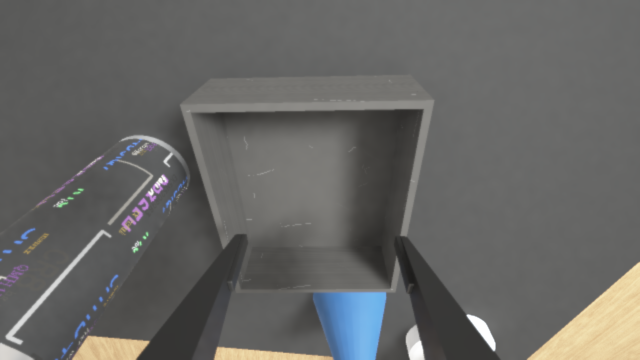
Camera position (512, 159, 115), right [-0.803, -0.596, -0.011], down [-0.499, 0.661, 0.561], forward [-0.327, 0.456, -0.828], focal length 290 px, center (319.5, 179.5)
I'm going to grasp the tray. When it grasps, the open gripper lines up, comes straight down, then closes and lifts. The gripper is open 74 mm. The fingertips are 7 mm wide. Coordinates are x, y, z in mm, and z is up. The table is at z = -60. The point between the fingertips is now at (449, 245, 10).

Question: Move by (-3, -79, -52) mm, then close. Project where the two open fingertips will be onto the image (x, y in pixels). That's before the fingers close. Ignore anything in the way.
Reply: (345, 85) and (484, 86)

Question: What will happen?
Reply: A finger hits the tray on the way in.

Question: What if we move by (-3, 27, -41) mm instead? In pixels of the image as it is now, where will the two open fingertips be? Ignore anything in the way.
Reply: (245, 218) and (356, 220)

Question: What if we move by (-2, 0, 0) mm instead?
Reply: (251, 240) and (397, 241)

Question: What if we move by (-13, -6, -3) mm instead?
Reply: (276, 237) and (419, 239)

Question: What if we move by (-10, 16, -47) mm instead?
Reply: (264, 208) and (374, 209)
